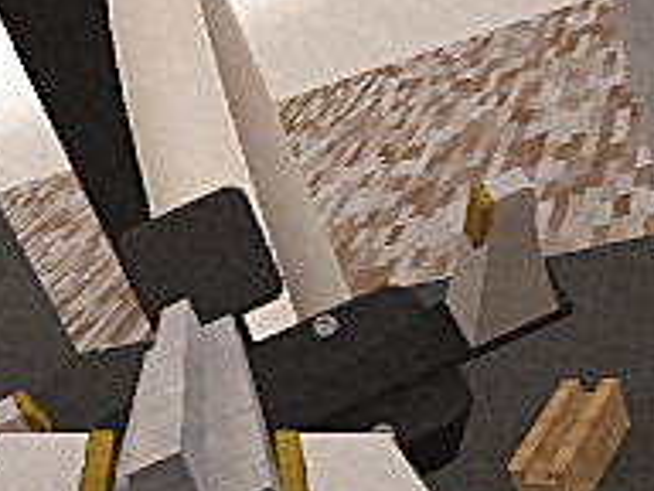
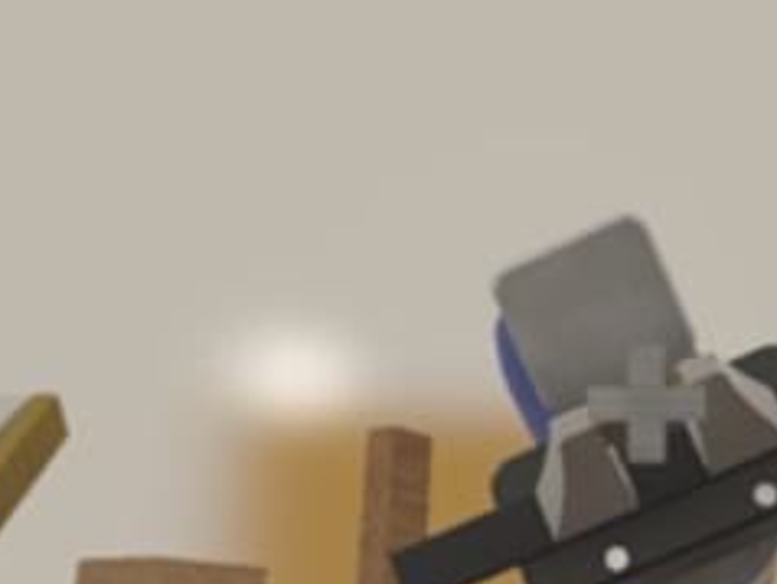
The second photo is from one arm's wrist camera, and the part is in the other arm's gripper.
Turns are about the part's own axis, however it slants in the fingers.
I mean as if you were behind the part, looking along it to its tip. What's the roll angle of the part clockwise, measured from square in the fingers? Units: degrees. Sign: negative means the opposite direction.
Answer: -24

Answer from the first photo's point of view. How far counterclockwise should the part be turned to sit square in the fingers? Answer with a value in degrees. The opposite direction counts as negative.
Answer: -24

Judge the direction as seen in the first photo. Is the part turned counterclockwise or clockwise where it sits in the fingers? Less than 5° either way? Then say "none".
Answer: Counterclockwise
